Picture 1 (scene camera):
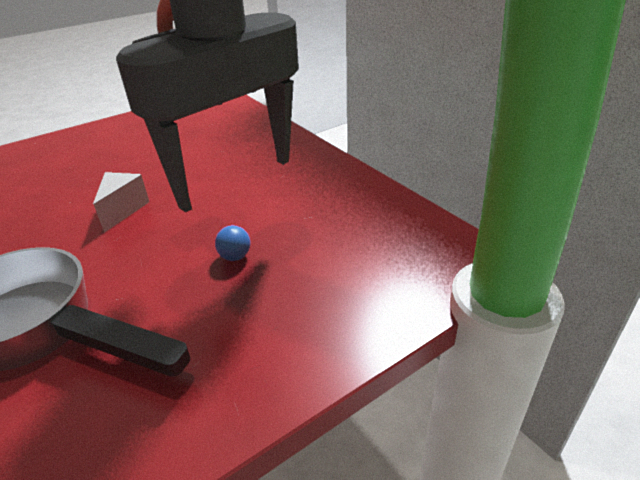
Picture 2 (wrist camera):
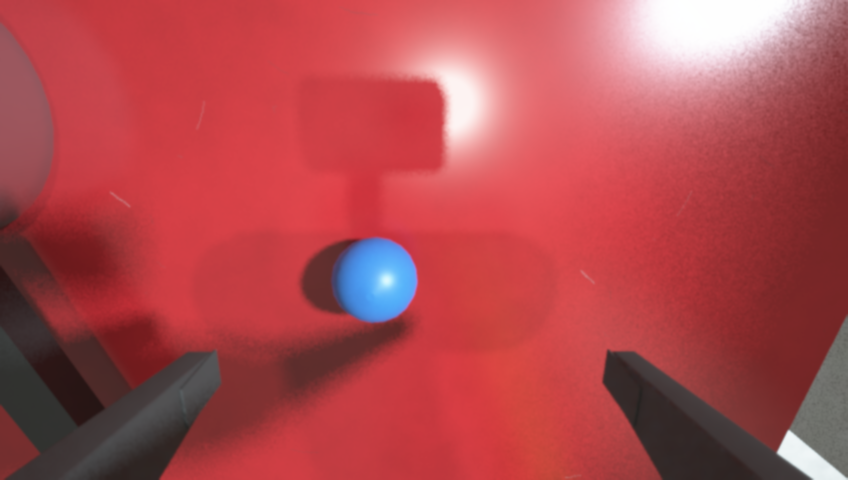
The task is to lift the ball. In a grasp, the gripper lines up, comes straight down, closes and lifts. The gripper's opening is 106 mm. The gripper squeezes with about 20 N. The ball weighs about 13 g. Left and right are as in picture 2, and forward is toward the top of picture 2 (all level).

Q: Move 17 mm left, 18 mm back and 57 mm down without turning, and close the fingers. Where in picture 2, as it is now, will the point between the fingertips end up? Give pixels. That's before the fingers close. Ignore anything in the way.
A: [374, 326]

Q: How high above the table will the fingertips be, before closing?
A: 21 mm

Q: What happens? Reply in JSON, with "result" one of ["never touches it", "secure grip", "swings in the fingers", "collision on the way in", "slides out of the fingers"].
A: {"result": "slides out of the fingers"}

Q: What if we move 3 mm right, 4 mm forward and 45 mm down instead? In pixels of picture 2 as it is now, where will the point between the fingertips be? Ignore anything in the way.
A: [421, 287]

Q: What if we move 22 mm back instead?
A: [414, 433]
